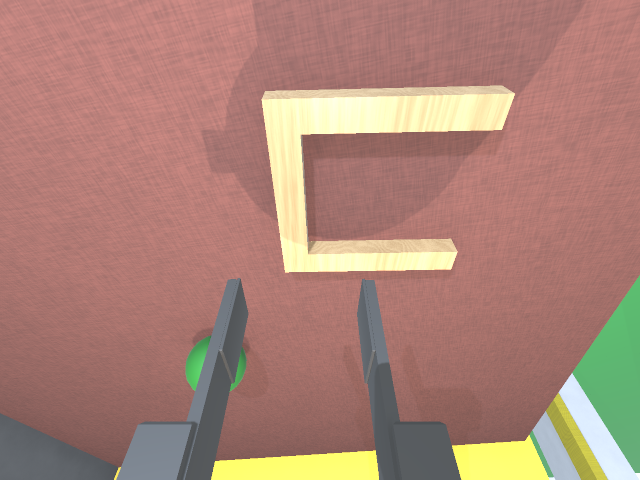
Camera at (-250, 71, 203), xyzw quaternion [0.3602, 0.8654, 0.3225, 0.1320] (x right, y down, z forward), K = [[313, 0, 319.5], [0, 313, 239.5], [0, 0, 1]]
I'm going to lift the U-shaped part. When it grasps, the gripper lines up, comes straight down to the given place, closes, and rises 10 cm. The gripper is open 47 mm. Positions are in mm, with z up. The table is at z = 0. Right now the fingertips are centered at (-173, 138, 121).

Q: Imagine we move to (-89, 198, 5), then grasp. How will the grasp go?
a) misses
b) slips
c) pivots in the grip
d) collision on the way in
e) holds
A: d

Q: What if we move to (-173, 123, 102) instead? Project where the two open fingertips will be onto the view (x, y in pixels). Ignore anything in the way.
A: (223, 245) and (331, 246)

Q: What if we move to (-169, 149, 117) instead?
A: (260, 304) and (367, 304)

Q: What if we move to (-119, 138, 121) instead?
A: (179, 346) and (275, 346)

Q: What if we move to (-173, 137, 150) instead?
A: (227, 364) and (366, 364)

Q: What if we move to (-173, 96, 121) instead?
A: (144, 241) and (279, 242)

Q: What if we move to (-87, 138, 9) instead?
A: (206, 235) and (265, 235)

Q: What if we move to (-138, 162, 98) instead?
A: (250, 311) and (335, 311)

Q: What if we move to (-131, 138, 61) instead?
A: (221, 251) and (298, 251)
